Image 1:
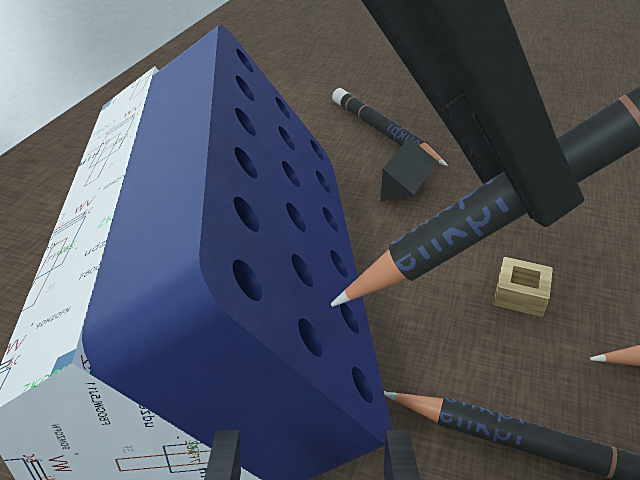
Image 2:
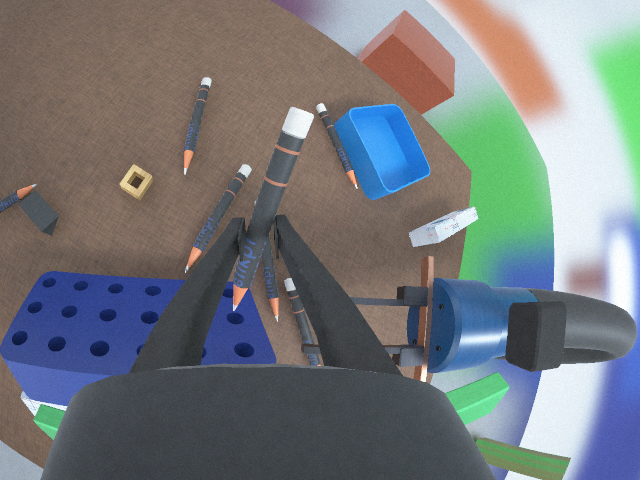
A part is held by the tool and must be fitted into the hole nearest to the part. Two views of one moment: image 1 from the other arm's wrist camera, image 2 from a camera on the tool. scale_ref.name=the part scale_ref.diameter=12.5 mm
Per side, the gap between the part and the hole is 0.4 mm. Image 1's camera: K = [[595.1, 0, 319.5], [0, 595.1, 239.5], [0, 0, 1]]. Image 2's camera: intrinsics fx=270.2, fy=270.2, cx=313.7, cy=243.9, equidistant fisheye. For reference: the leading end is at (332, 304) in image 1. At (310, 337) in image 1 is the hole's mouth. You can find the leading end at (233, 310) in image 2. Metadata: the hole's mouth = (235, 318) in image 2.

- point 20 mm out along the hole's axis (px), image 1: (364, 308)
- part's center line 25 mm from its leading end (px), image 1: (397, 264)
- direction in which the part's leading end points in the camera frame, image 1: [-0.75, 0.51, 0.41]
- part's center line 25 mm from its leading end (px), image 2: (241, 283)
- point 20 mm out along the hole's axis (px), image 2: (238, 296)
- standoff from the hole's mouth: 11.7 mm
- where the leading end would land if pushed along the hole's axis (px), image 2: (232, 322)
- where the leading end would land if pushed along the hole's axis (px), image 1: (301, 321)
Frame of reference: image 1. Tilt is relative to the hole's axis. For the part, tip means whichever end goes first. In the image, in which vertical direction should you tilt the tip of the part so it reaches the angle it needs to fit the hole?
Up
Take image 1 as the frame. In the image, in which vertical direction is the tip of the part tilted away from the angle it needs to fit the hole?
Down
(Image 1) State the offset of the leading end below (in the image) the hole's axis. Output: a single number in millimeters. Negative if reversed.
-5.7
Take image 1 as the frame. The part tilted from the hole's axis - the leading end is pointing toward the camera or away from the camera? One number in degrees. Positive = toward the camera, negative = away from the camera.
-8.2
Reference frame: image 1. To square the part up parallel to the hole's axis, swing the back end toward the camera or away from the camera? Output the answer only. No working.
away
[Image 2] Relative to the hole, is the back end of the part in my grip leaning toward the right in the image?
Yes
